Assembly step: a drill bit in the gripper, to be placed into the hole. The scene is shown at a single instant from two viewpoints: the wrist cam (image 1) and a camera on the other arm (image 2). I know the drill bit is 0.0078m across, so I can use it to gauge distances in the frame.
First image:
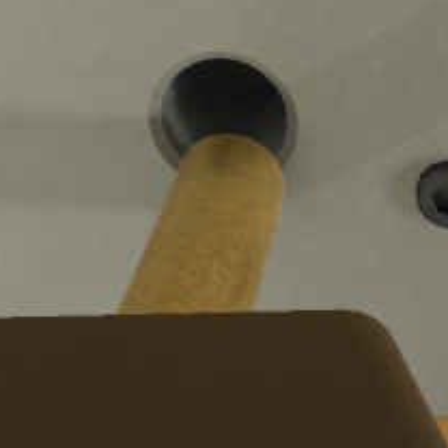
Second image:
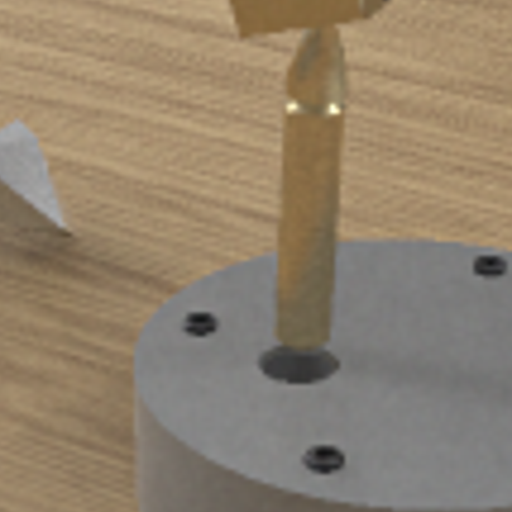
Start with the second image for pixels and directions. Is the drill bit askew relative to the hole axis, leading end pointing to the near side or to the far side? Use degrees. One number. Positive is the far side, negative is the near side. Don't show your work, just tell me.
+1
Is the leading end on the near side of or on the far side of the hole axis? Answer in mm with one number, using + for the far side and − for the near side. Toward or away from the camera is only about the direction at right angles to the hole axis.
+3.8
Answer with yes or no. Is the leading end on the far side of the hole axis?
yes
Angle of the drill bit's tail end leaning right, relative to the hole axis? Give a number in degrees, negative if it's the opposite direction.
+1
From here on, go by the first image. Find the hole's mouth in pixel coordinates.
(222, 121)
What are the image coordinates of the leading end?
(233, 178)
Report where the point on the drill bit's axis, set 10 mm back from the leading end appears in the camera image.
(211, 240)
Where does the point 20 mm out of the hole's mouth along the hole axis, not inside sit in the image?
(181, 247)
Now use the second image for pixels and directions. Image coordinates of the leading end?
(301, 339)
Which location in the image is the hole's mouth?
(298, 363)
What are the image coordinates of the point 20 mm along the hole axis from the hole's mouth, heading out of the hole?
(301, 228)
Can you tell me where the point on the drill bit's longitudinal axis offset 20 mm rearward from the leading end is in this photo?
(309, 205)
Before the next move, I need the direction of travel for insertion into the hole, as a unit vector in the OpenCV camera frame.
[0.01, 0.82, 0.58]
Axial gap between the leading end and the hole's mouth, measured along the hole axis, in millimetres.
1.7 mm
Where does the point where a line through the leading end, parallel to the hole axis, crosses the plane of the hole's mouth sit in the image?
(301, 350)
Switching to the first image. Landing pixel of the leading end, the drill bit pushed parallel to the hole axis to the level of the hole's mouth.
(236, 168)
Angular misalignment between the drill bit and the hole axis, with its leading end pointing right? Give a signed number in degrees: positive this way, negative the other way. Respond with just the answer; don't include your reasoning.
+1
